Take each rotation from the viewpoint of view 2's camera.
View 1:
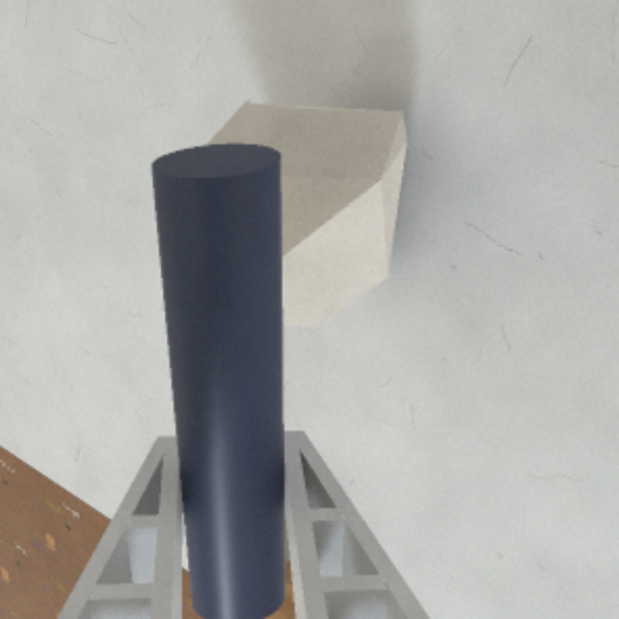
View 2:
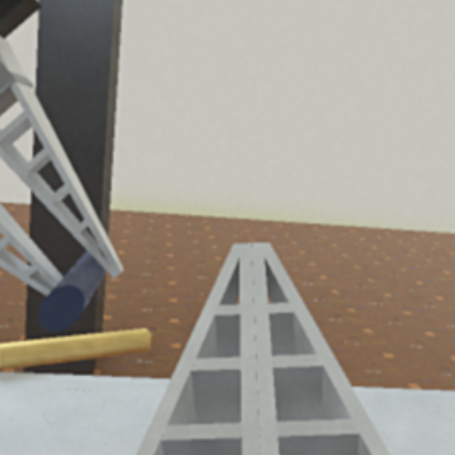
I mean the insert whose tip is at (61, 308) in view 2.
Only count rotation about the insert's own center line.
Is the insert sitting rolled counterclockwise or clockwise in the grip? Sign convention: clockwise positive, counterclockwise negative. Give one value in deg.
-7.8
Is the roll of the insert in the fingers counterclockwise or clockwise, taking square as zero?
counterclockwise
